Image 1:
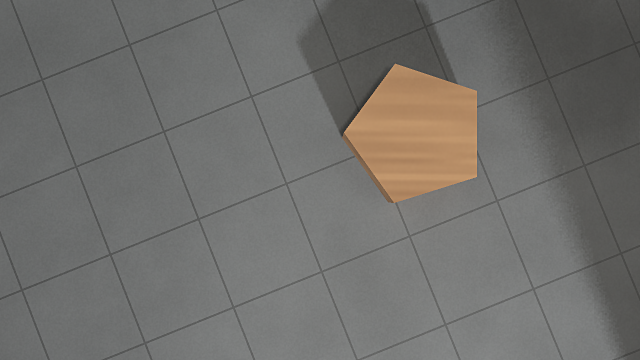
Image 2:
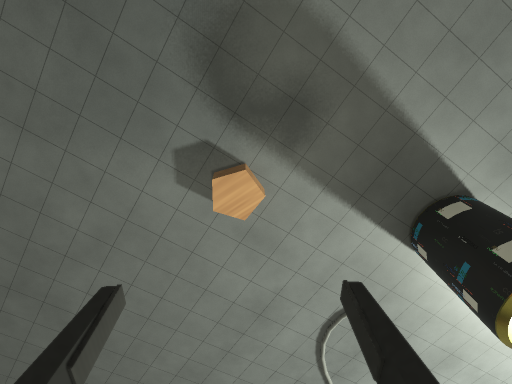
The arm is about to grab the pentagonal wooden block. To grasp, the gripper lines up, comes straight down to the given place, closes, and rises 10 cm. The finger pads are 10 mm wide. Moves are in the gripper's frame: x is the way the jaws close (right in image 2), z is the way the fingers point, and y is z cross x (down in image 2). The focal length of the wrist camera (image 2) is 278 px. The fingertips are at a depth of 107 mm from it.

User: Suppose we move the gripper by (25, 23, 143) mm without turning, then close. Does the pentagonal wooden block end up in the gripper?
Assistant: No.

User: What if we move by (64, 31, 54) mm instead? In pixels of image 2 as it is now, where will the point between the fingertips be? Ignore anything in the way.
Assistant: (342, 265)

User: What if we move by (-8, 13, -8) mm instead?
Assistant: (213, 334)
